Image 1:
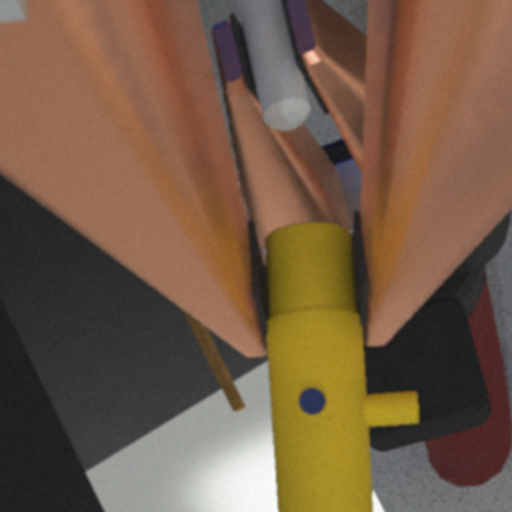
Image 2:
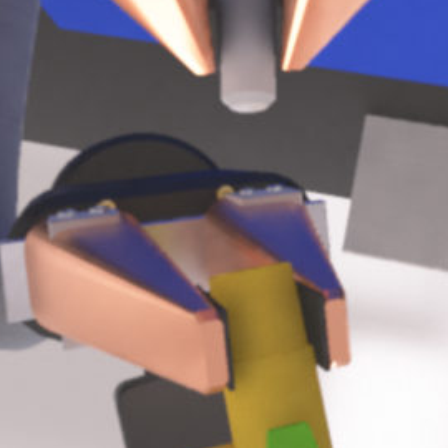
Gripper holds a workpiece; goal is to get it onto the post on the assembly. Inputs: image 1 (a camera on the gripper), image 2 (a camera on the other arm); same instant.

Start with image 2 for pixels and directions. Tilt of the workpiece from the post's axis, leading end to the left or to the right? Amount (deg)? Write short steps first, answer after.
Leading end at [249, 270]
20 mm back along its center line: [273, 393]
If it were straight, that would be at [252, 395]
The difference has a component of 20.4 px to the right
At about 6.22 px/mm, that's 20.4 / 6.22 = 3.3 mm
Its back end leans asin(3.3 / 20) = 9° that way, so its leading end points to the left
=> 9° left
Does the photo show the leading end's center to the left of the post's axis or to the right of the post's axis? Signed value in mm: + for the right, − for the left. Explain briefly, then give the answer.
Leading end at [249, 270], post at [249, 107]
Gap along the axis ≈ 25.2 mm
Pushed straight on, it lands at [245, 122]
Its miss has a component of 4.4 px to the left
Scale that way ≈ 6.07 px/mm
Offset = 4.4 / 6.07 = 0.7 mm
=> -0.7
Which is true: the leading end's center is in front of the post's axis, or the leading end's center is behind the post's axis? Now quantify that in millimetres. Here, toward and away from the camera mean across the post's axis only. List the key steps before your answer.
Image 2: leading end at [249, 270], post at [249, 107]
Image 1: leading end at [308, 237], post at [288, 121]
Let g be the gap along the axis, d the offset away from image 2's camera, and s the offset to the right in image 2
s ≈ -0.7 mm
In image 2 it looks 26.8 mm out along the axis: 0.96 g + 0.26 d = 26.8
In image 1 it looks 16.9 mm out along the axis: 0.86 g - 0.5 d + 0.09 s = 16.9
Solving: g = 25.3 mm, d = 9.6 mm
=> 9.6 mm behind
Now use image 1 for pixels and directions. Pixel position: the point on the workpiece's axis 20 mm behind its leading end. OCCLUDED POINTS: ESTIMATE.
[316, 360]
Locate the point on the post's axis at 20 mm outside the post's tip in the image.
[312, 228]
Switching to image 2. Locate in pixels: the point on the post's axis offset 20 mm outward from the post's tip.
[252, 233]
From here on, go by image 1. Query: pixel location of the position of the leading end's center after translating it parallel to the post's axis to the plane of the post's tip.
[275, 90]
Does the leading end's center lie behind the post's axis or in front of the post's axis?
In front
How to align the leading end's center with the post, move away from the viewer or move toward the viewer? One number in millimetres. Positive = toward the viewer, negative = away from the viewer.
-9.4
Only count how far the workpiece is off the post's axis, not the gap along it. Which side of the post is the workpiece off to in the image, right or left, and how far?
Left, 1.1 mm
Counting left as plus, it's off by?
1.1 mm
